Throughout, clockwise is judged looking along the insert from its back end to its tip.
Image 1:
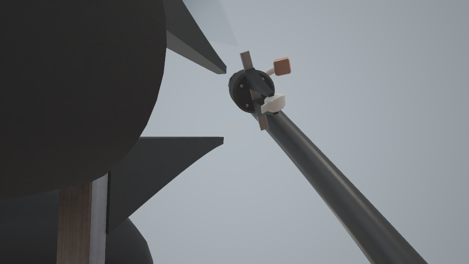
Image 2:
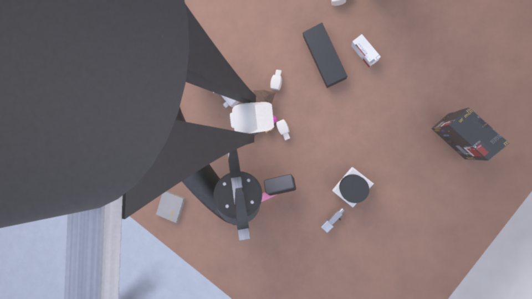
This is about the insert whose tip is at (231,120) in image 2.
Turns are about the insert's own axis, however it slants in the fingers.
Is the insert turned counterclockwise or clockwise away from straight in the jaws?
counterclockwise
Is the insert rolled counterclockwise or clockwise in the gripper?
counterclockwise
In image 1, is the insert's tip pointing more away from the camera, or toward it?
toward
